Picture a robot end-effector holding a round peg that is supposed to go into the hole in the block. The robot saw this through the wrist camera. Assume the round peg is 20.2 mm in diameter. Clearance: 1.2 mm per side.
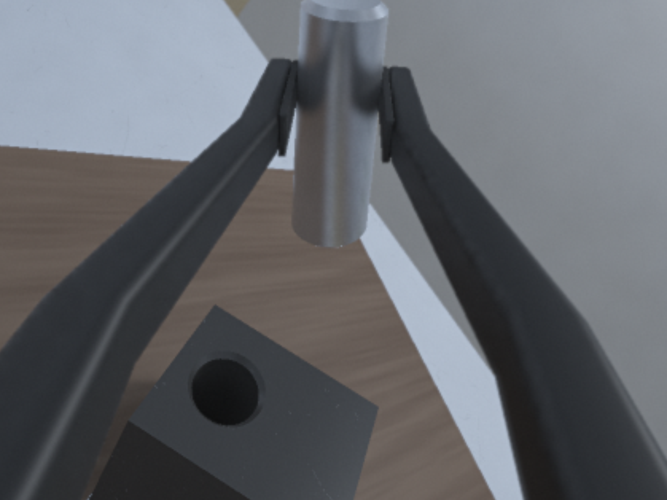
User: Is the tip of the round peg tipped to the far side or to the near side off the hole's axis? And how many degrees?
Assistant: 6° to the far side
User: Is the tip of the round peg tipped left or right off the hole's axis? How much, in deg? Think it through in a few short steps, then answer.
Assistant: Tip at (328, 227)
50 mm back along its center line: (341, 55)
If it were straight, that would be at (416, 74)
The difference has a component of 74.1 px left
At about 4.18 px/mm, that's 74.1 / 4.18 = 17.7 mm
Its back end leans asin(17.7 / 50) = 21° that way, so its tip points right
Answer: 21° right
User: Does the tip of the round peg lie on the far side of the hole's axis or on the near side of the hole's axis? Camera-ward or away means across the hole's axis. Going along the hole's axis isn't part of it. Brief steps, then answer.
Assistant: Tip at (328, 227), hole at (227, 387)
Gap along the axis ≈ 76.7 mm
Pushed straight in, it lands at (224, 409)
Its miss has a component of 20.5 px to the near side
Scale that way ≈ 2.94 px/mm
Offset = 20.5 / 2.94 = 7.0 mm
Answer: Near side
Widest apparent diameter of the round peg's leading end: 60 px
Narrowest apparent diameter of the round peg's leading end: 39 px
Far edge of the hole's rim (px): (243, 360)
